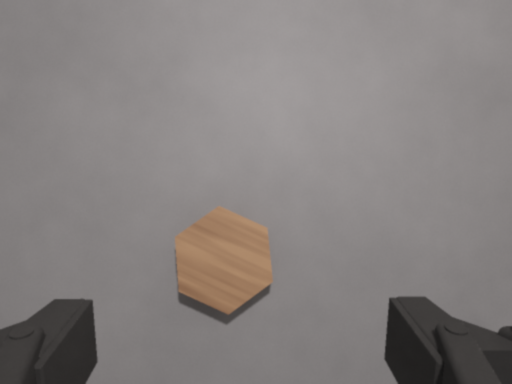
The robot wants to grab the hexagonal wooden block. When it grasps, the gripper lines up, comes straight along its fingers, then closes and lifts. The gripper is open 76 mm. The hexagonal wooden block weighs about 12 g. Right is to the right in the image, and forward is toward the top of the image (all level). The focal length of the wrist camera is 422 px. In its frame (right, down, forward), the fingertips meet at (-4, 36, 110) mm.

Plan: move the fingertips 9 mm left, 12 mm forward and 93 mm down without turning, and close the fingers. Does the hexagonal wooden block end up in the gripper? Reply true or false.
true

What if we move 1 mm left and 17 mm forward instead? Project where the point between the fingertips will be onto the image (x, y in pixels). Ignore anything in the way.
(238, 263)

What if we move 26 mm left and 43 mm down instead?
(169, 307)

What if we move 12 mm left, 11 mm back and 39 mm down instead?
(208, 340)

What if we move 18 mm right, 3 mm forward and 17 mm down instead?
(302, 307)

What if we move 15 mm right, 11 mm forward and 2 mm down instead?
(299, 286)

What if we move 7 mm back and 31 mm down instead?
(242, 333)

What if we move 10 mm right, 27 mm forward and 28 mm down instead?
(273, 231)

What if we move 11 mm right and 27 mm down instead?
(275, 313)
